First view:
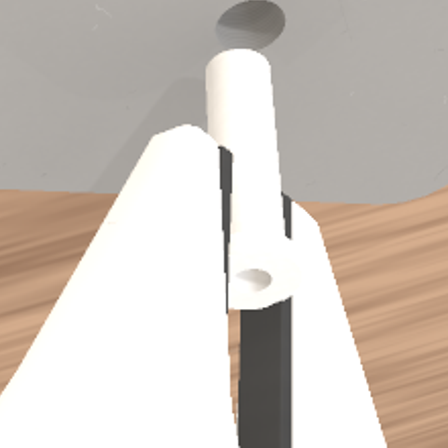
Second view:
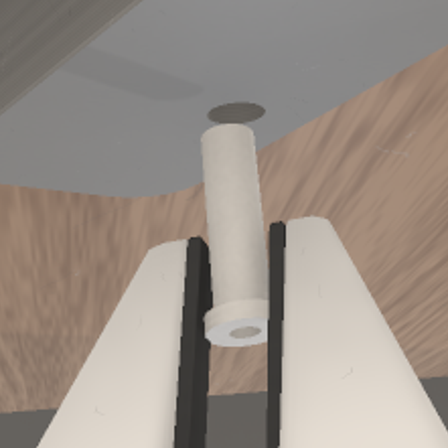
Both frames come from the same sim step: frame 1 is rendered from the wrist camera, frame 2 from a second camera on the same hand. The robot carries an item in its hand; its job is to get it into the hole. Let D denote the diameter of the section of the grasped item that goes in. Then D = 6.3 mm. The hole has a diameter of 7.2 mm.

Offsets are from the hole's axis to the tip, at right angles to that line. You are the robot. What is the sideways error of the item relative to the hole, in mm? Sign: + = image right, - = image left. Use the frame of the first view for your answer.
-2.4 mm

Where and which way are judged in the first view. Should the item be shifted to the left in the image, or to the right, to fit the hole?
It should be shifted to the right.

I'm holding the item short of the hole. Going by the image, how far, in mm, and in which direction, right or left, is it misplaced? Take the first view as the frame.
2.4 mm, left

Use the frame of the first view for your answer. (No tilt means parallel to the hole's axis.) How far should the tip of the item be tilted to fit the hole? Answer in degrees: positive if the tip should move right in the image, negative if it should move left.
-9°

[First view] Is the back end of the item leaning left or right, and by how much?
Left, 9°

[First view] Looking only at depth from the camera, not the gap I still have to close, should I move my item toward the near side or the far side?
Toward the near side.

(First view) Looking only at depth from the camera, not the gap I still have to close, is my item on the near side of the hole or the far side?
It's on the far side.

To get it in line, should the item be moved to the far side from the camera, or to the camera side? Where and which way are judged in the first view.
To the camera side, 1.5 mm.
